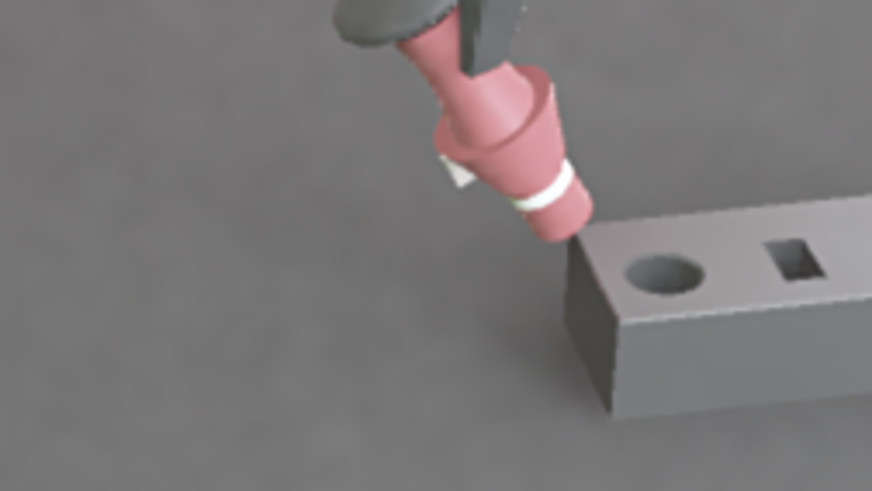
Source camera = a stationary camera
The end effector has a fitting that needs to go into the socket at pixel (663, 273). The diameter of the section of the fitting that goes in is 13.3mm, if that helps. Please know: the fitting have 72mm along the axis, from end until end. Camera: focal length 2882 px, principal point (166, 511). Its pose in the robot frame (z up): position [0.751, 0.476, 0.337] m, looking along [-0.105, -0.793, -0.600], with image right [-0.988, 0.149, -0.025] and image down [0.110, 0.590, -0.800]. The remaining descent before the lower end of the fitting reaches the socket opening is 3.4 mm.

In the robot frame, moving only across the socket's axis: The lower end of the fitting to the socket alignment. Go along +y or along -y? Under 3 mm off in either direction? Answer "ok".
+y

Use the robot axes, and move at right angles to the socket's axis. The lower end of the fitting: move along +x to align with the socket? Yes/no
No

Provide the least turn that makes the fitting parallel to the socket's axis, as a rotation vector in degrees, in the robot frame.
[0, -32, 0]

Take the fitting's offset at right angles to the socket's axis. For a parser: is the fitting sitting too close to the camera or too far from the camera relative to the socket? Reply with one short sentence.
It is too far from the camera.

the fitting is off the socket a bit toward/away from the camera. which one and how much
away, 13.1 mm

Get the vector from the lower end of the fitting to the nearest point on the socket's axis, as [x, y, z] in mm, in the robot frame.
[-16.0, 18.9, 0.0]

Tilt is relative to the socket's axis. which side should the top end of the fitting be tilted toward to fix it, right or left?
right

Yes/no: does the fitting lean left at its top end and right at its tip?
yes

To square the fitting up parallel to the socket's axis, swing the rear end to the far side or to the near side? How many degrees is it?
Far side, 10 degrees

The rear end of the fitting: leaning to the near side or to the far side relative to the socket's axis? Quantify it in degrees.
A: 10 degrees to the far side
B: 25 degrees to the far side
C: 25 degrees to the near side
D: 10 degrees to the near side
D

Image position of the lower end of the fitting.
(563, 218)

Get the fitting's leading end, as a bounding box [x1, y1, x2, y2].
[536, 196, 591, 241]

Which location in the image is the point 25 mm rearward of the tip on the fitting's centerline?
(506, 133)

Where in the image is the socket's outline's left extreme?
(626, 270)

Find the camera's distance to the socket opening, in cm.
59.3 cm

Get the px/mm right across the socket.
5.0

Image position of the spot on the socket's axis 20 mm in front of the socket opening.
(671, 187)

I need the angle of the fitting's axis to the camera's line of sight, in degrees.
56 degrees

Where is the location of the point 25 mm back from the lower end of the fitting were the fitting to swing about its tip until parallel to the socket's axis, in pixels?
(570, 111)

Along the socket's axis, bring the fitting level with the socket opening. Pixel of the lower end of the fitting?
(562, 233)

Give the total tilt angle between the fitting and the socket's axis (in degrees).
32 degrees
